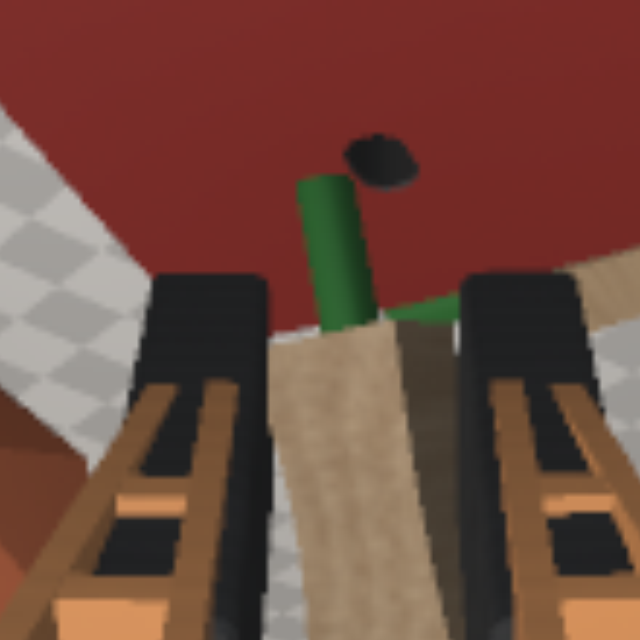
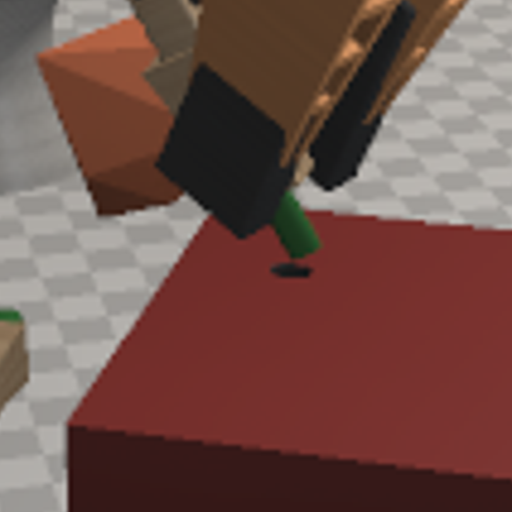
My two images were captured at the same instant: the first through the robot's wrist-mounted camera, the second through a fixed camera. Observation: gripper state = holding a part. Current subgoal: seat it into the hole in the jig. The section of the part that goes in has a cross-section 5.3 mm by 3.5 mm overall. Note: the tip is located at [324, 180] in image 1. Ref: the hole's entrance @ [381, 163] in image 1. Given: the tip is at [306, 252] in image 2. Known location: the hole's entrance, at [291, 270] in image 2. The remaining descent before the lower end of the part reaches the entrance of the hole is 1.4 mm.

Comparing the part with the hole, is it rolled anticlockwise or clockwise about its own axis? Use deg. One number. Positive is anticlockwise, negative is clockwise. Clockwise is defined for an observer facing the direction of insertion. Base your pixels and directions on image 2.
0

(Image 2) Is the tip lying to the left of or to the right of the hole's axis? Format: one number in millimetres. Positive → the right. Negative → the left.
2

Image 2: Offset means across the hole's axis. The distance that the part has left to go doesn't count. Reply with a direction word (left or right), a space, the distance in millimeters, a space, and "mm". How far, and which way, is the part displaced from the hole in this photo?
right 2 mm

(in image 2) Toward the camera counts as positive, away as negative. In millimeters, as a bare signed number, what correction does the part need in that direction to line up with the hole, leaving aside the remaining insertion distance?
3

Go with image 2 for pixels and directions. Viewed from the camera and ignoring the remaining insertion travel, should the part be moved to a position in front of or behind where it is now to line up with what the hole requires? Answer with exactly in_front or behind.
in_front

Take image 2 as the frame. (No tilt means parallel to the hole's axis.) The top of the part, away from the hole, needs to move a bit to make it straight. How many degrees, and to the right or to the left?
28° to the right

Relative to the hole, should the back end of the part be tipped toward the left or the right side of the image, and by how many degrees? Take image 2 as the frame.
Toward the right side, 28 degrees

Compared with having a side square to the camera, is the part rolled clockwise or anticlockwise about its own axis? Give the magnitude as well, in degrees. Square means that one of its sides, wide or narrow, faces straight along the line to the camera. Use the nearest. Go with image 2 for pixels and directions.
Can't tell exactly from this view: somewhere between 64° clockwise and 2° clockwise. A closer look or another angle would help.

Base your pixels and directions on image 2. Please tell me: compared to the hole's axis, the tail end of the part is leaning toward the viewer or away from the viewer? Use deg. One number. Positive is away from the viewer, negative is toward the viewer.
9

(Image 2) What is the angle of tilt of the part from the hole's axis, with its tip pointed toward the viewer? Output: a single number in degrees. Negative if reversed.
9

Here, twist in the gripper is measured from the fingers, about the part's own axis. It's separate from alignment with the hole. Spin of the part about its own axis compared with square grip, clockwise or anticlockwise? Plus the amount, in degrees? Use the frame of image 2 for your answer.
anticlockwise, 20°
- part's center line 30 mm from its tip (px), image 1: [402, 609]
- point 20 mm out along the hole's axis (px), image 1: [384, 411]
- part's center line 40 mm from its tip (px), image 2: [174, 19]
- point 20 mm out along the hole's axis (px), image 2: [290, 145]
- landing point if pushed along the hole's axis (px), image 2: [306, 261]
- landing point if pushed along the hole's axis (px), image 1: [324, 164]
